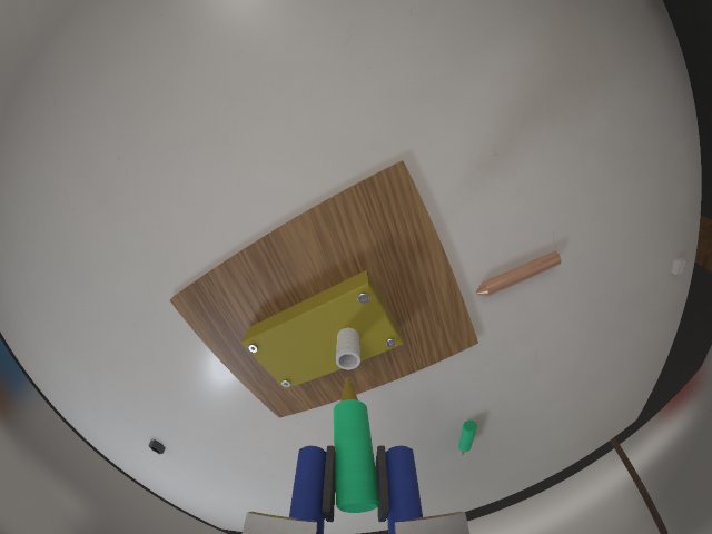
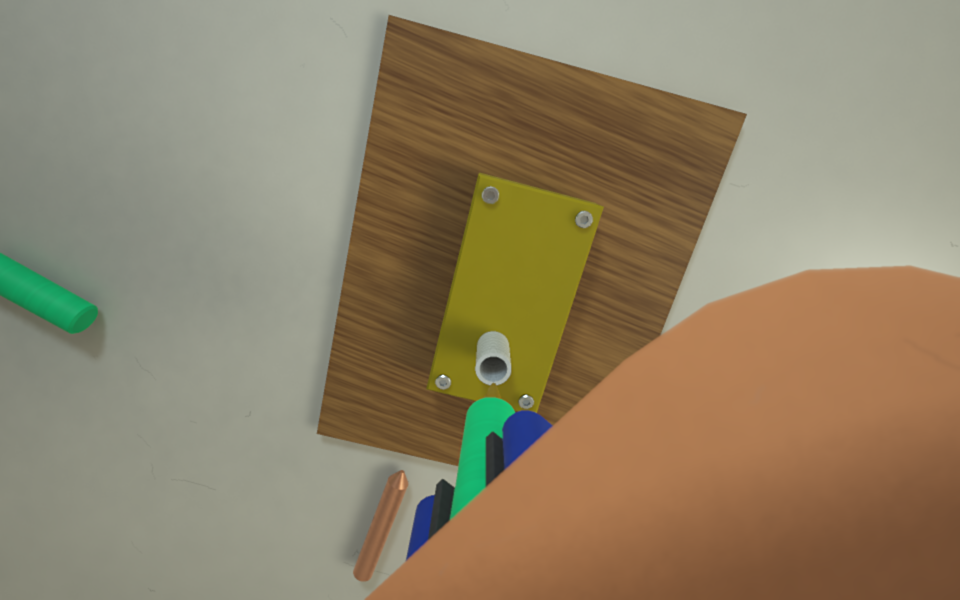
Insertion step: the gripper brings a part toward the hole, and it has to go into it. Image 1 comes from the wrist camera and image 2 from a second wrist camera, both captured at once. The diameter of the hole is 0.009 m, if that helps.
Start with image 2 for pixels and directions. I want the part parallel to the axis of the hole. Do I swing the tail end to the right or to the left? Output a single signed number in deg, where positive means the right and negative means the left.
+2

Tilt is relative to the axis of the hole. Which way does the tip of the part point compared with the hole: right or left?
Right

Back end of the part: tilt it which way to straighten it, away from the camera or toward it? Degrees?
Toward the camera, 2°

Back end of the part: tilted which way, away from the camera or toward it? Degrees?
Away from the camera, 2°
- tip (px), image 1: (347, 378)
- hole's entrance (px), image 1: (348, 361)
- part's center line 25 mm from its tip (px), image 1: (351, 424)
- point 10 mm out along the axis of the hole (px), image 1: (347, 376)
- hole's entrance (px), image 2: (493, 369)
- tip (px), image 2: (493, 385)
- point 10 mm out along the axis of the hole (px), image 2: (493, 383)
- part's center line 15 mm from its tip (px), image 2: (491, 413)
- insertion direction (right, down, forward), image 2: [0.02, -0.29, 0.96]
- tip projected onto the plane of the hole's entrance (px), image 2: (493, 369)
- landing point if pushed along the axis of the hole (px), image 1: (347, 361)

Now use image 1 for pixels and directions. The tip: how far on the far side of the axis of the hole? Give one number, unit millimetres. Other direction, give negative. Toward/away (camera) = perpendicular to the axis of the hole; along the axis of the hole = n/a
0
